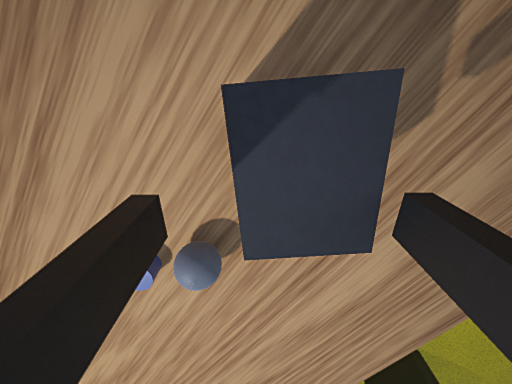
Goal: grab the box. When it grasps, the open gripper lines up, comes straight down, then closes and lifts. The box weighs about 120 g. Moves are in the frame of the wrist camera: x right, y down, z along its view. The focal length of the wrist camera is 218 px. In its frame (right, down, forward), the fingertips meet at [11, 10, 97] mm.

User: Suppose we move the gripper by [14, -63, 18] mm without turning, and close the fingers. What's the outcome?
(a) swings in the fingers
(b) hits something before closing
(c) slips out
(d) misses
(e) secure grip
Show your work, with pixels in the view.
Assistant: Open fingertips: [205, 92] and [399, 90]
Their height above the table: 51 mm
Way in: clear.
The fingers overlap it by 37 mm from their tips.
Width at the pads: 66 mm
Once gripped, the pads press on it head-on.
Weight: about 120 g
Center of mass: [293, 156], 38 mm horizontally from the middle of where it's gripped
The pads can hold that.
Answer: e

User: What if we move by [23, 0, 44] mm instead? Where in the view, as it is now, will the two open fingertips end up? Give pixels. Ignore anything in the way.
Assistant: [229, 207] and [387, 206]

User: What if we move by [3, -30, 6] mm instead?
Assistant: [176, 149] and [392, 147]

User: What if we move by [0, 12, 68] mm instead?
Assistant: [202, 221] and [337, 220]

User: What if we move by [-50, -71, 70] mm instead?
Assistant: [137, 112] and [270, 111]

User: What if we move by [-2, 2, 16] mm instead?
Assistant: [175, 214] and [371, 213]

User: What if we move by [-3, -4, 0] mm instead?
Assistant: [159, 205] and [389, 203]

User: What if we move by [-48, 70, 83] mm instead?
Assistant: [149, 288] and [272, 287]

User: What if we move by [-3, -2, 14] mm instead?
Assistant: [171, 208] and [372, 206]
